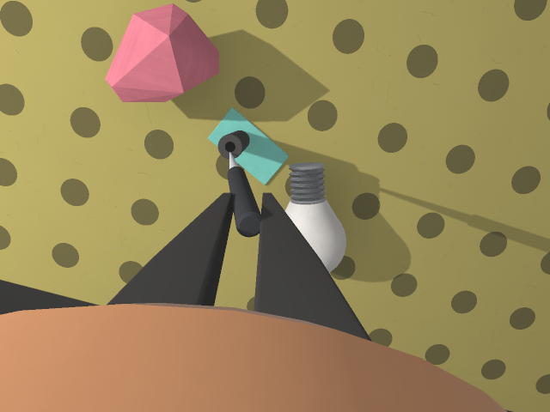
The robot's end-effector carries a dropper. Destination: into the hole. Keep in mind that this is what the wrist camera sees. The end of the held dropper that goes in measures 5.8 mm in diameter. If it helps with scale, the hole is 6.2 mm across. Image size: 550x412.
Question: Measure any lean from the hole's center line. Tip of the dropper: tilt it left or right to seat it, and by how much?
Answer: Right by 10°

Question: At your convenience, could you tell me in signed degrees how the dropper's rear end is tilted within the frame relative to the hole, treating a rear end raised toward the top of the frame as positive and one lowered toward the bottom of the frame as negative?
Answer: -5°

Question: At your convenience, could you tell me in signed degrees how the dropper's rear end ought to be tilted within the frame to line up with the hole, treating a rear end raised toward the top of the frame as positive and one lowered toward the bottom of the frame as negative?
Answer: +5°

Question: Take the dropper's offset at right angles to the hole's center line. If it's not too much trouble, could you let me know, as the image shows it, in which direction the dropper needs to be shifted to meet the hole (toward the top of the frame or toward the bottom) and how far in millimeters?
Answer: Toward the top of the frame, 3.7 mm

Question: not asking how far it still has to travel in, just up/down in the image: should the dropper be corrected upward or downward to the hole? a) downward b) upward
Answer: b

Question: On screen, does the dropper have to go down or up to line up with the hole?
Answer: Up
